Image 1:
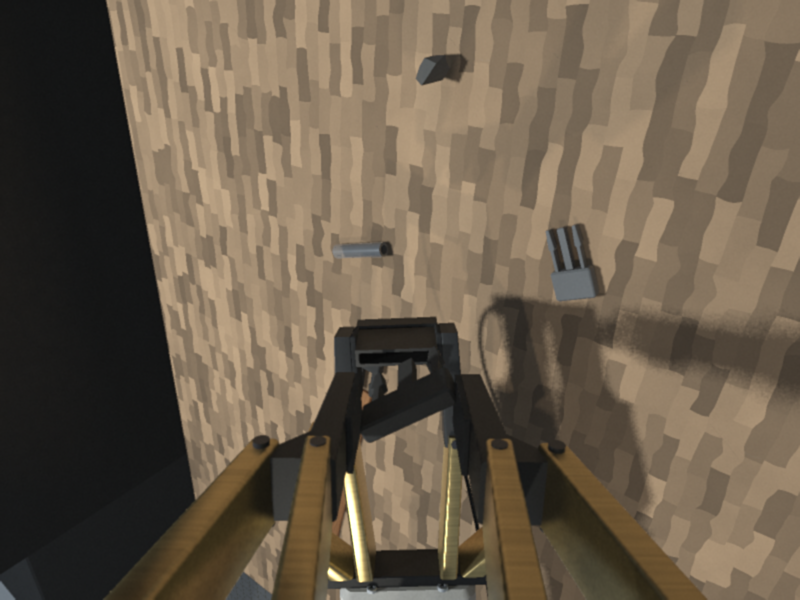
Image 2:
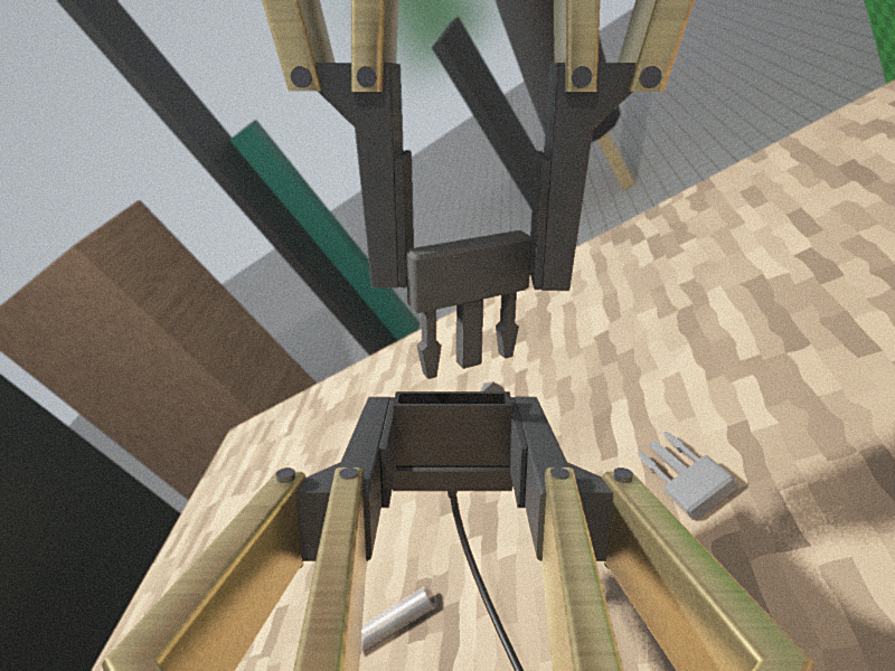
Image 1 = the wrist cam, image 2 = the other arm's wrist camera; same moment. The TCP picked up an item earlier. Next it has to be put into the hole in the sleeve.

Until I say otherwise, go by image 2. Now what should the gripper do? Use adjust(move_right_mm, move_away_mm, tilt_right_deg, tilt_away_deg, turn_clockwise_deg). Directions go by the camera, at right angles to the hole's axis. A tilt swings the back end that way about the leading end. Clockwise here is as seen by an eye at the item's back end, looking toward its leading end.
adjust(-4.7, -2.0, 0, 1, 26)
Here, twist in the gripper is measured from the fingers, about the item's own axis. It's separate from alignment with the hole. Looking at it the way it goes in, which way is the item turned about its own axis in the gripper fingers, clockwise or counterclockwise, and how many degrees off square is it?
29.4° counterclockwise
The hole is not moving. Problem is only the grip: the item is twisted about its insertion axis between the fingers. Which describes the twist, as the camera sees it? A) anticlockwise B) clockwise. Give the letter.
A
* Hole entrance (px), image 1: [396, 357]
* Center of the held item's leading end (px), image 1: [407, 364]
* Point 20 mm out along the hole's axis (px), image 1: [395, 379]
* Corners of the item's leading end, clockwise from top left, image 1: [374, 375], [435, 345], [440, 354], [379, 383]
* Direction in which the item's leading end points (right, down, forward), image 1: [0.01, -0.36, 0.93]
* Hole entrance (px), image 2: [452, 398]
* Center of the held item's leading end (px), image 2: [468, 364]
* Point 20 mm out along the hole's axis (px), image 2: [453, 340]
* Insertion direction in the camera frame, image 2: [0.00, 0.88, 0.47]
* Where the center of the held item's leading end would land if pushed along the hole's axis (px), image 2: [468, 395]
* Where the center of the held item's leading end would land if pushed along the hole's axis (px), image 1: [407, 353]
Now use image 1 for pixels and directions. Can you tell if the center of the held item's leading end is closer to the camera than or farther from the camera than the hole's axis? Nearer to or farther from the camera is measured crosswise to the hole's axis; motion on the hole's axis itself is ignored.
Closer
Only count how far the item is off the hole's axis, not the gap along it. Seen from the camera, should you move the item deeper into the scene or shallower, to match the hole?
Deeper
